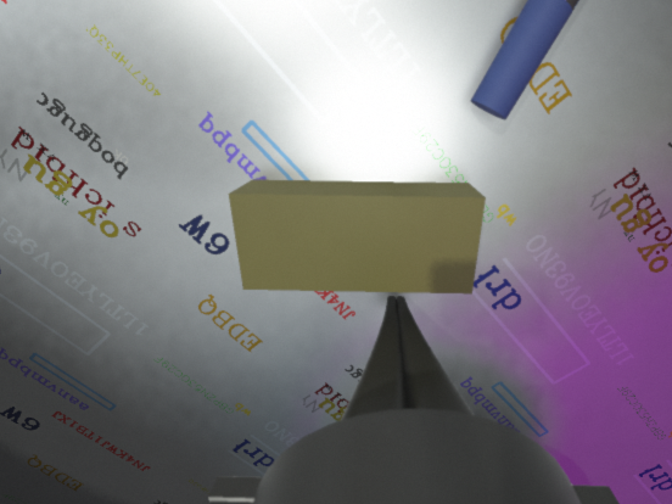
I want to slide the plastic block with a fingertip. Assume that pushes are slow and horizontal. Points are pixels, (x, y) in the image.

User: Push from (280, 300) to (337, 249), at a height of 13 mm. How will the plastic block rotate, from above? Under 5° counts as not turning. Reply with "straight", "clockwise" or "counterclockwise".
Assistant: clockwise
